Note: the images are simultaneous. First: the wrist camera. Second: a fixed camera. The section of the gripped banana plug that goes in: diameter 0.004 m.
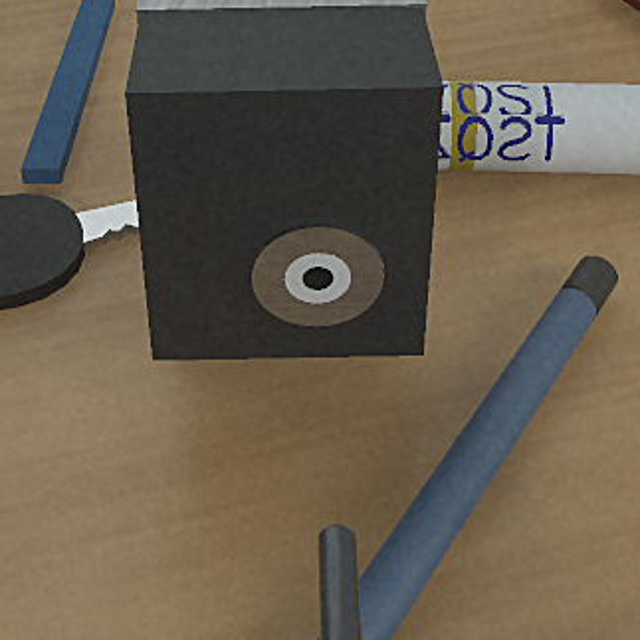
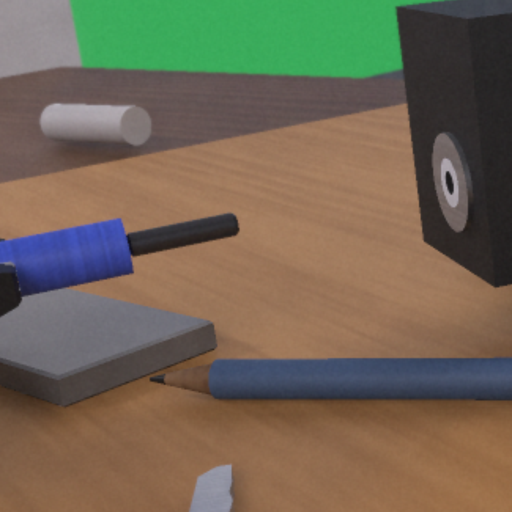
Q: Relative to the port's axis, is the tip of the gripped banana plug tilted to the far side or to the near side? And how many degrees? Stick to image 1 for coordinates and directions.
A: Near side, 2°
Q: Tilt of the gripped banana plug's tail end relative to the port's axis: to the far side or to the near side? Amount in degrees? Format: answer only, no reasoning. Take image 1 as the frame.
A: Far side, 2°
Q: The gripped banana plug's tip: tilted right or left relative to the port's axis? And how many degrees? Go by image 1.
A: Right, 1°
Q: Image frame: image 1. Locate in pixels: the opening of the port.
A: x=317, y=278
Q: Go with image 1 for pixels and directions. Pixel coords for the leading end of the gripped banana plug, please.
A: x=336, y=532
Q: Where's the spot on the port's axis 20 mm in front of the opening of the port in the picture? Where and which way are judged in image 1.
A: x=325, y=395
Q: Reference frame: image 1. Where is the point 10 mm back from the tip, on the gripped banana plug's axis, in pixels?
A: x=340, y=626
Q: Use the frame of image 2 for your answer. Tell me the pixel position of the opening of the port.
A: x=449, y=182
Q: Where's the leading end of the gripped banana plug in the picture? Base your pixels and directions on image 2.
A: x=237, y=223
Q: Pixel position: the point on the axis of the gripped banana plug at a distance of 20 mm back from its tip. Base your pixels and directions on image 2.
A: x=114, y=248
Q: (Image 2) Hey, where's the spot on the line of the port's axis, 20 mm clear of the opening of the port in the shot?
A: x=340, y=202
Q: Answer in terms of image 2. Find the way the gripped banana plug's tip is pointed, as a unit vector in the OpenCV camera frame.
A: [0.92, -0.22, 0.33]
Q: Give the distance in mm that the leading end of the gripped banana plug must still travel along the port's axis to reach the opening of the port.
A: 37.9 mm
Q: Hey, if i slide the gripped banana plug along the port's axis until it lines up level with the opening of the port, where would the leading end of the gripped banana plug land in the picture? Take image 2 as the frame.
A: x=450, y=185
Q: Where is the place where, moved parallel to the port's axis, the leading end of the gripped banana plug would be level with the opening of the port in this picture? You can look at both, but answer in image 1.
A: x=319, y=280
